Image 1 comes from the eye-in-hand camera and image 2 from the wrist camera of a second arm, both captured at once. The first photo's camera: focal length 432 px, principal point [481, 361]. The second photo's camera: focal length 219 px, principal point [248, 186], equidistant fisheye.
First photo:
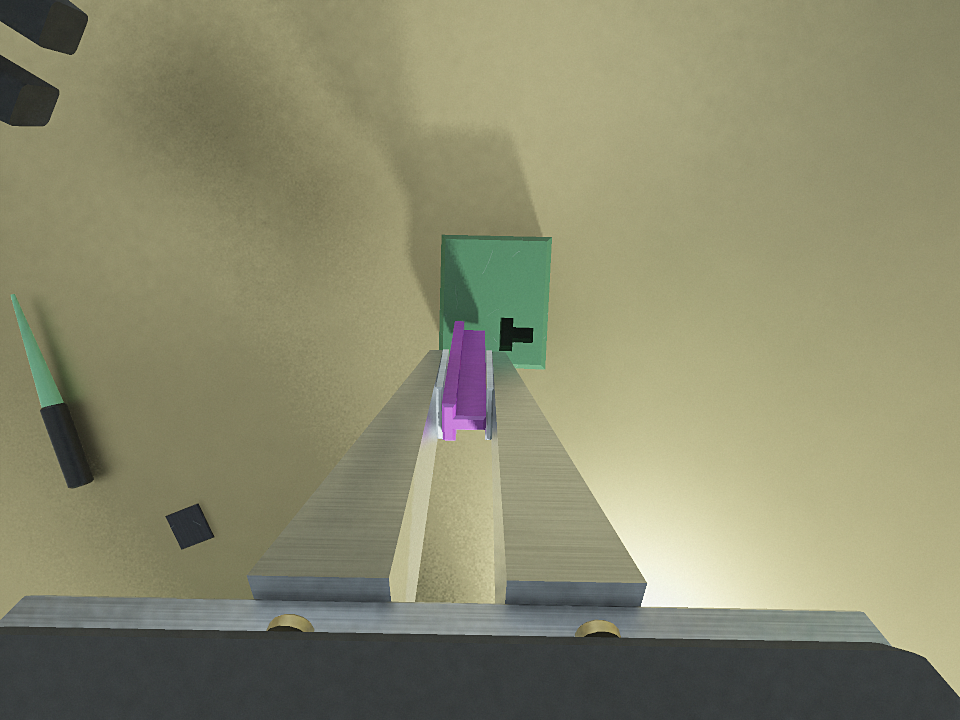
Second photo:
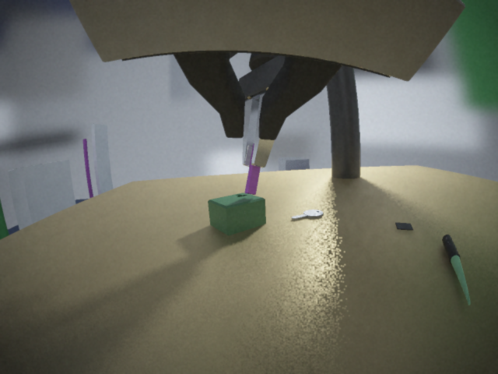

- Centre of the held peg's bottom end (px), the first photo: [469, 334]
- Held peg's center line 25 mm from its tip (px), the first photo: [467, 366]
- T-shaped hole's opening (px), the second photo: [240, 195]

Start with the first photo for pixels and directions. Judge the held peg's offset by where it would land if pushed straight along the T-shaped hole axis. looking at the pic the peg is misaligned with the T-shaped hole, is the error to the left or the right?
to the left

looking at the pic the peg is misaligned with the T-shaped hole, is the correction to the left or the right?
to the right

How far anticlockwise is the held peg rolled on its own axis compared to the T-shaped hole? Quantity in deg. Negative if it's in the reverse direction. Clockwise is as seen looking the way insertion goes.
-0.3
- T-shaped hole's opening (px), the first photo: [516, 334]
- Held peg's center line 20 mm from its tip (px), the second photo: [252, 175]
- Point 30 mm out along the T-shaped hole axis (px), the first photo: [516, 340]
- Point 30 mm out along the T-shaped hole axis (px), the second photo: [238, 168]
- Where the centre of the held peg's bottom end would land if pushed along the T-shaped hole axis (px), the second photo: [249, 197]

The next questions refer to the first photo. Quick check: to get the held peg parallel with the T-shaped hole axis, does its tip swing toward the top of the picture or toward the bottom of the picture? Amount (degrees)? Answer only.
Down, 19.9°

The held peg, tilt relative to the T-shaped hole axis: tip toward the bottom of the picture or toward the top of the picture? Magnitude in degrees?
Up, 19.9°

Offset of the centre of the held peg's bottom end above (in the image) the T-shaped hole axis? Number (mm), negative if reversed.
0

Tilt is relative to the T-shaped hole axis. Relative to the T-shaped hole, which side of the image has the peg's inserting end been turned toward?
Left

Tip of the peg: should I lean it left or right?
Right.
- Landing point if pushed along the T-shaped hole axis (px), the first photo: [471, 334]
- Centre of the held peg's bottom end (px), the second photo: [248, 193]
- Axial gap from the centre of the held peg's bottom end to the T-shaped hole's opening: 4 mm
